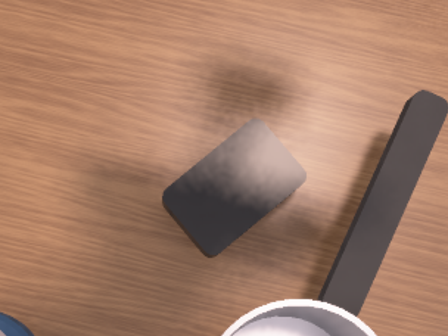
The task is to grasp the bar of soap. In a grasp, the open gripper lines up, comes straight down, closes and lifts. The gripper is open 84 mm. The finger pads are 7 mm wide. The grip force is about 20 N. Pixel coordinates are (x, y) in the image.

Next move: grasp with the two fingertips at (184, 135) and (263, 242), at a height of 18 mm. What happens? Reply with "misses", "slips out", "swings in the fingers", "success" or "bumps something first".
success
